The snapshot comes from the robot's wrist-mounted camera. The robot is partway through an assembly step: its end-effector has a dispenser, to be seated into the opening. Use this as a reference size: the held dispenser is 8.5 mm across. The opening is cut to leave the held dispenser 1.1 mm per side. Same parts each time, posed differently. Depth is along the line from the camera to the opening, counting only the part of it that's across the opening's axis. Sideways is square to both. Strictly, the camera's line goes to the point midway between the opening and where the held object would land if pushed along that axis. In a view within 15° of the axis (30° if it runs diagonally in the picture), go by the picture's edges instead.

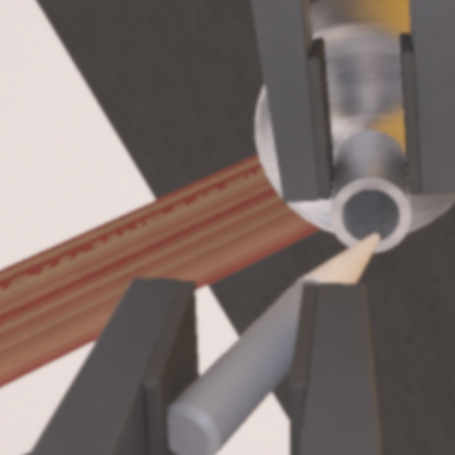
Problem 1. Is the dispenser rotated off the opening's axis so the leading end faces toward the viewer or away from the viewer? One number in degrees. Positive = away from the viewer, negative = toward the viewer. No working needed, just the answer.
0
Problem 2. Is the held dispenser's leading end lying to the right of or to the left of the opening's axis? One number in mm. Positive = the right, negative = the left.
1
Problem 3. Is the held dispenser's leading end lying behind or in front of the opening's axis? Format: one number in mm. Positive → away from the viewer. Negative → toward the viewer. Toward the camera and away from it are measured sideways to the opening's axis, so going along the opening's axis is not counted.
4
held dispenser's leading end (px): (375, 237)
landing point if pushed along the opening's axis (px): (375, 236)
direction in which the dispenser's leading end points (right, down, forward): [0.33, -0.37, 0.87]

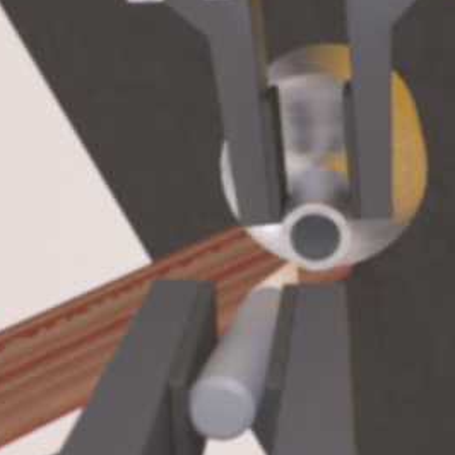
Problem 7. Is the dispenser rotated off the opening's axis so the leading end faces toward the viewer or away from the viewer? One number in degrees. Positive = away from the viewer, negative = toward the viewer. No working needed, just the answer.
6
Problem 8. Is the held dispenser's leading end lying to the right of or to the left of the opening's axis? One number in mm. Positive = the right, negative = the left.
-3
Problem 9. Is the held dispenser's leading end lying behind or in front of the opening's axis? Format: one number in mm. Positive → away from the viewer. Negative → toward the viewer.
-2
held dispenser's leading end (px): (293, 264)
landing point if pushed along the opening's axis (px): (300, 225)
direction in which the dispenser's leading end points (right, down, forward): [0.02, -0.24, 0.97]

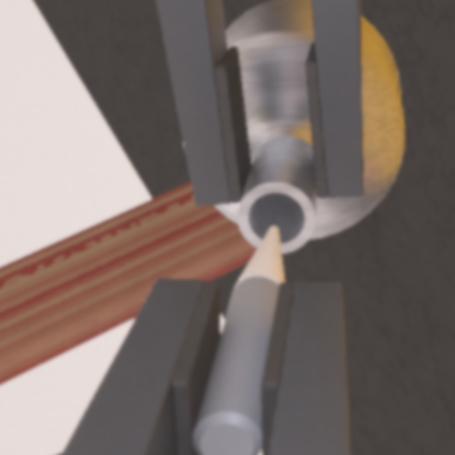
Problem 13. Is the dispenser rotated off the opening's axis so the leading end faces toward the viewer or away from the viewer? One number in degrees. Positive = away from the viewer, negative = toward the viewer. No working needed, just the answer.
0
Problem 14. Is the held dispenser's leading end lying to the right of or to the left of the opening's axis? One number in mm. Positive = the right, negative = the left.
0
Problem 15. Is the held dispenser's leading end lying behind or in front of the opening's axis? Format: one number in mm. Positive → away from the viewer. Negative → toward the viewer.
0
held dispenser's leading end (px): (274, 230)
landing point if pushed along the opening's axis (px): (276, 218)
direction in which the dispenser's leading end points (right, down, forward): [-0.04, -0.40, 0.91]

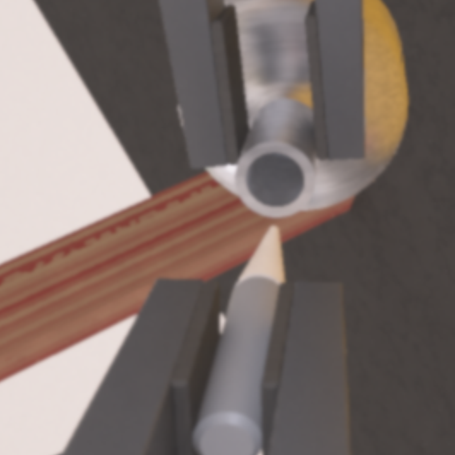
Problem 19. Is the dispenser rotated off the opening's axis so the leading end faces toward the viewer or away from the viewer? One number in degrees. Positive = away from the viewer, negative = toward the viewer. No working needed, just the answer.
0
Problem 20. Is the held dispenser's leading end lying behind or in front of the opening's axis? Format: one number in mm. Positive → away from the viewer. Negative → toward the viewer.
9
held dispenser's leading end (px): (274, 230)
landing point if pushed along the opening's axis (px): (274, 226)
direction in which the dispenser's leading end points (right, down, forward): [-0.04, -0.40, 0.91]

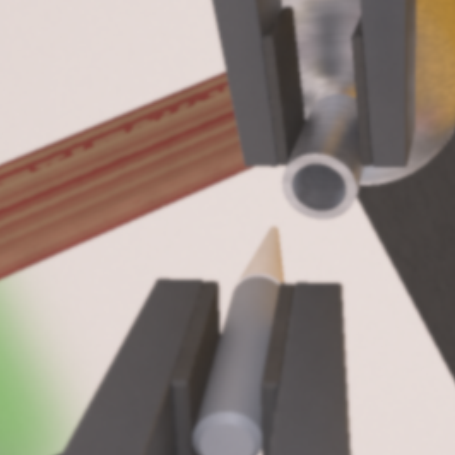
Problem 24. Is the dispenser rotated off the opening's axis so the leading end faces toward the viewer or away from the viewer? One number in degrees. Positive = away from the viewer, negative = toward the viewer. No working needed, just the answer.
11
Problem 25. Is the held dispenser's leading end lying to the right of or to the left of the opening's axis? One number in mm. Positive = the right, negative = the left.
-5
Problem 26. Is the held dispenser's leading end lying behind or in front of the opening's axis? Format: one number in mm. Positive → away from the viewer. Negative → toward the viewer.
4
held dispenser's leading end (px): (274, 230)
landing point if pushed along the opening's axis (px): (287, 195)
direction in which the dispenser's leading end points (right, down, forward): [-0.04, -0.40, 0.91]

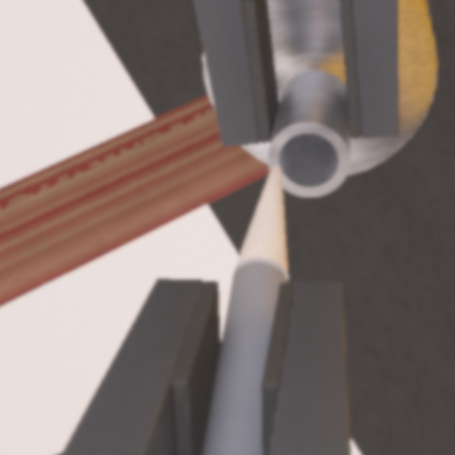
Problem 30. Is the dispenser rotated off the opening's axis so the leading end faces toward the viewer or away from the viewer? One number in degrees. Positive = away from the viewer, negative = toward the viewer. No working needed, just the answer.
-15
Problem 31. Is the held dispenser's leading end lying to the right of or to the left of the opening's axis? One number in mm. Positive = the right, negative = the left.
-5
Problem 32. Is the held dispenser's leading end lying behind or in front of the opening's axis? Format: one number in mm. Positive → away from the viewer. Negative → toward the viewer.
2
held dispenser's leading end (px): (276, 169)
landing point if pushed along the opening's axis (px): (277, 163)
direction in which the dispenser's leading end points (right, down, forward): [-0.01, -0.68, 0.73]

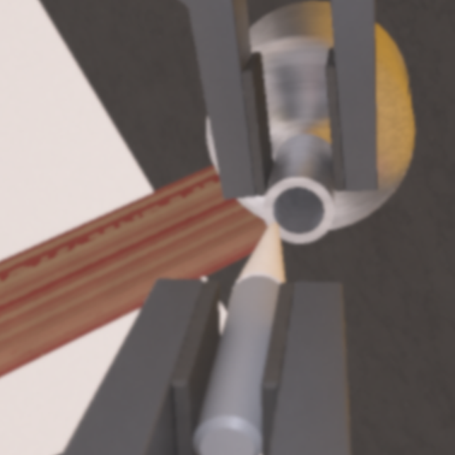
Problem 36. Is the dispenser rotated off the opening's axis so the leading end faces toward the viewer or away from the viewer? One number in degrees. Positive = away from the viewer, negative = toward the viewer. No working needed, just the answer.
-1
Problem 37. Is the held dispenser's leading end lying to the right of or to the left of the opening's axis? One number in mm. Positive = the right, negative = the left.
-4
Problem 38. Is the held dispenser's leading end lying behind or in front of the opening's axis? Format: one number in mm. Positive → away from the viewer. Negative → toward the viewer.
-5
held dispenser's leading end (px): (274, 226)
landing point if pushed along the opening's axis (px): (283, 183)
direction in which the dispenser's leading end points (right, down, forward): [-0.04, -0.42, 0.91]

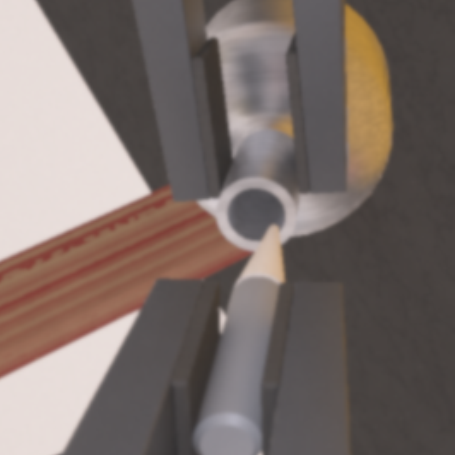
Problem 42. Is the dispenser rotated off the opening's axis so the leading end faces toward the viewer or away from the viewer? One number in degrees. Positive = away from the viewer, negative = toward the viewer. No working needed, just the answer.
0
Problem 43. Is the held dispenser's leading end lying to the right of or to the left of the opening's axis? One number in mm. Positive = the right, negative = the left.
4
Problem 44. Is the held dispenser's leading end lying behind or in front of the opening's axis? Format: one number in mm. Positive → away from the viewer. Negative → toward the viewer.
2
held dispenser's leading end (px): (274, 229)
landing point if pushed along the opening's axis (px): (274, 228)
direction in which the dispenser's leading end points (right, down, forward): [-0.04, -0.41, 0.91]
